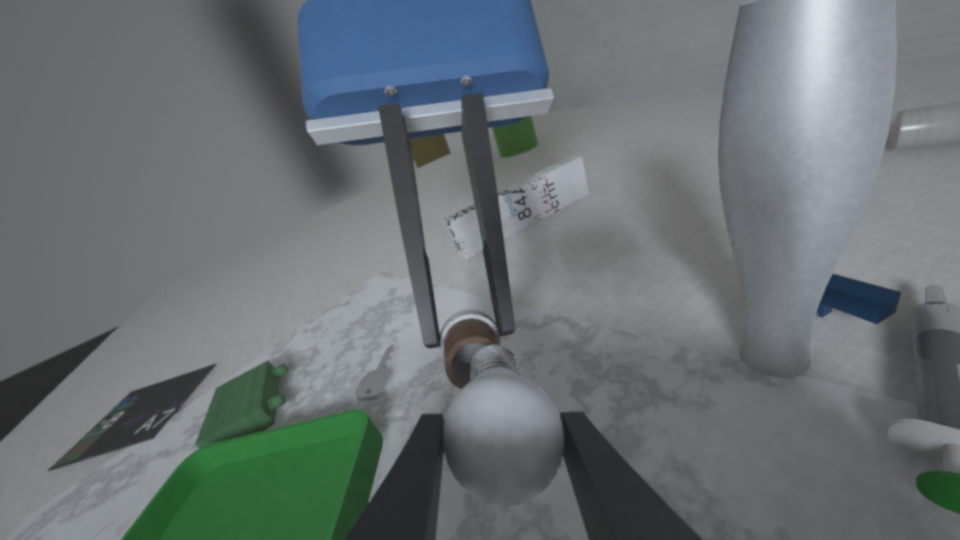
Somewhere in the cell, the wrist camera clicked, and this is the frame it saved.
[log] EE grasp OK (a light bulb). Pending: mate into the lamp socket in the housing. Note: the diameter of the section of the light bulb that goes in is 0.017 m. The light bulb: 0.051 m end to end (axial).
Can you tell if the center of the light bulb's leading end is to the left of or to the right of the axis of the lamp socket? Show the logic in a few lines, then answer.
Leading end at [493, 364], lamp socket at [475, 365]
Gap along the axis ≈ 5.5 mm
Pushed straight in, it lands at [491, 357]
Its miss has a component of 17.7 px to the right
Scale that way ≈ 2.68 px/mm
Offset = 17.7 / 2.68 = 6.6 mm
Answer: Right
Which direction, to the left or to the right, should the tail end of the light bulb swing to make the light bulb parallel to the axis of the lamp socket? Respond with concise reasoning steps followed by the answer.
Leading end at [493, 364]
50 mm back along its center line: [507, 478]
If it were straight, that would be at [529, 482]
The difference has a component of 19.7 px to the left
At about 4.56 px/mm, that's 19.7 / 4.56 = 4.3 mm
Its tail end leans asin(4.3 / 50) = 5° that way, so its leading end points to the right
Answer: Right
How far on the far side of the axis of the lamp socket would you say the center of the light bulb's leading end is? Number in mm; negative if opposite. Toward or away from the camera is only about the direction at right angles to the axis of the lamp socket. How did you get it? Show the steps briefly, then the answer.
Leading end at [493, 364], lamp socket at [475, 365]
Gap along the axis ≈ 5.5 mm
Pushed straight in, it lands at [491, 357]
Its miss has a component of 3.2 px nearer to the camera
Scale that way ≈ 2.38 px/mm
Offset = 3.2 / 2.38 = 1.3 mm
Answer: -1.3
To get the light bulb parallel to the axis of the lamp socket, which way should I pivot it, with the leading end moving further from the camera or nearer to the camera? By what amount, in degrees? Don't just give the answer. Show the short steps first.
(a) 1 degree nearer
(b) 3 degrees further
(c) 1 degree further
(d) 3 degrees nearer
Leading end at [493, 364]
50 mm back along its center line: [507, 478]
If it were straight, that would be at [529, 482]
The difference has a component of 8.3 px nearer to the camera
At about 3.61 px/mm, that's 8.3 / 3.61 = 2.3 mm
Its tail end leans asin(2.3 / 50) = 3° that way, so its leading end points further from the camera
Answer: d
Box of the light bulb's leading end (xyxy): [472, 345, 515, 384]
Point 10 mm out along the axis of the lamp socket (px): [478, 379]
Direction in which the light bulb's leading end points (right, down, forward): [0.00, -0.24, 0.97]
